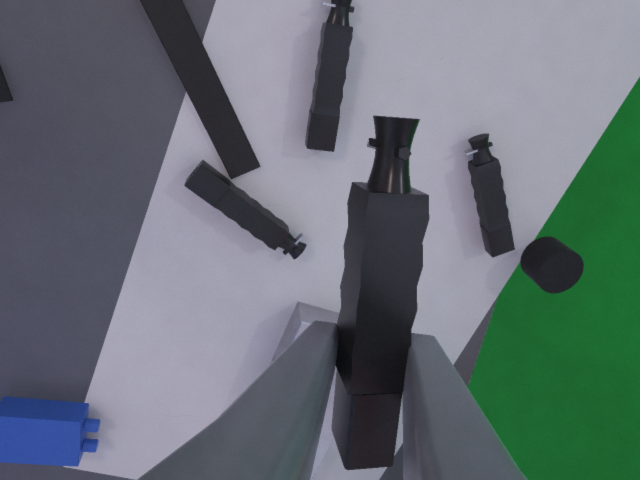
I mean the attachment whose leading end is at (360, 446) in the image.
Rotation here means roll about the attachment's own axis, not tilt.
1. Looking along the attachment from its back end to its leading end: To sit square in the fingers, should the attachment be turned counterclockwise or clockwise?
clockwise

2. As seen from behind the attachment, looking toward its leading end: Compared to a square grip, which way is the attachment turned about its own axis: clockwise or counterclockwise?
counterclockwise

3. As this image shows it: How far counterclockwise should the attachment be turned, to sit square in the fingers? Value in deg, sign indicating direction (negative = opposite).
-20
